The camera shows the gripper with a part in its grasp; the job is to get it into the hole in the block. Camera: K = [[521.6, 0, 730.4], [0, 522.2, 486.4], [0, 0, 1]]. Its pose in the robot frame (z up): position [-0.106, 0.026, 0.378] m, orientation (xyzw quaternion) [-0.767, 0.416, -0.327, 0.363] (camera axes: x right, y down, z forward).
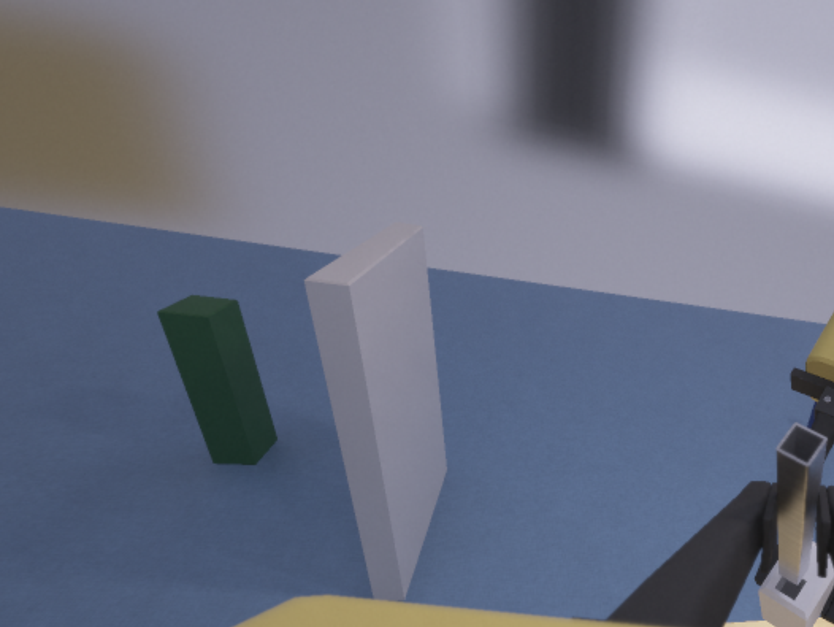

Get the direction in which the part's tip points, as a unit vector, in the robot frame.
[0.57, 0.00, -0.82]

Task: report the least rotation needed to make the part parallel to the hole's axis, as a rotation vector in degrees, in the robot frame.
[0, 0, 0]

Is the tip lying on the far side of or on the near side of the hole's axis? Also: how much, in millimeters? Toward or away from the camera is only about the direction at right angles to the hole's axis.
Far side, 3.3 mm

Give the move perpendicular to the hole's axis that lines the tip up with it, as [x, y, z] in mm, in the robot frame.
[-2.8, -0.3, -2.0]

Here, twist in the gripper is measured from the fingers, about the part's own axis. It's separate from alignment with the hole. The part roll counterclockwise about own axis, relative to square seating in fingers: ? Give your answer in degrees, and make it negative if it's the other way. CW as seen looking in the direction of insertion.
-28

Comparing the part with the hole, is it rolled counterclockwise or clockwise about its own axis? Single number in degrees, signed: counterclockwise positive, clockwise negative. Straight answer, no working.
0
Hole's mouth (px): [790, 584]
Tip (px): [793, 570]
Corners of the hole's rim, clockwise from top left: [786, 568], [806, 581], [794, 600], [774, 588]
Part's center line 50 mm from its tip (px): [796, 527]
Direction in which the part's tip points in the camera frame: [0.09, 0.45, 0.89]
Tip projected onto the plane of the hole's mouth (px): [793, 577]
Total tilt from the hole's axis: 0°
